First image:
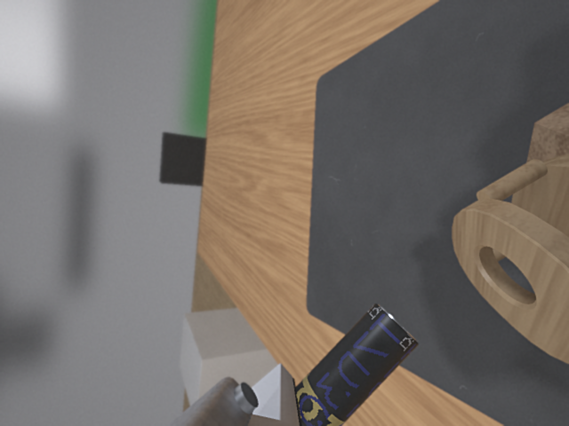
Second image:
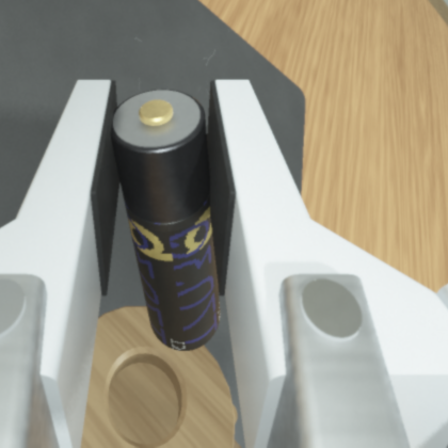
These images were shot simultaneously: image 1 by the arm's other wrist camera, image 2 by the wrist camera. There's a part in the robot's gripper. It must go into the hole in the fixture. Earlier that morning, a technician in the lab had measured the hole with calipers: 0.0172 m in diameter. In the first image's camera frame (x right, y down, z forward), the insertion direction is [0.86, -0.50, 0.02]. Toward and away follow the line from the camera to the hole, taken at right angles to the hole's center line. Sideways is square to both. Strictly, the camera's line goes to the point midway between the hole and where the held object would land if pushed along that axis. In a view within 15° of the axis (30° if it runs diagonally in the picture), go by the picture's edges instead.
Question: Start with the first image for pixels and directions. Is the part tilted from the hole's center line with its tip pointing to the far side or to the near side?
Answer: Near side
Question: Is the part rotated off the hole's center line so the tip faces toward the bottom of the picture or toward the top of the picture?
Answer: Up
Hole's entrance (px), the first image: (502, 276)
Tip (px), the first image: (397, 322)
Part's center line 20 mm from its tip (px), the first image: (344, 377)
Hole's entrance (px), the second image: (146, 393)
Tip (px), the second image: (184, 312)
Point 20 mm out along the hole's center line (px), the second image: (160, 345)
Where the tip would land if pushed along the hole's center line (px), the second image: (159, 386)
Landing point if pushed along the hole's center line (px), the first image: (492, 265)
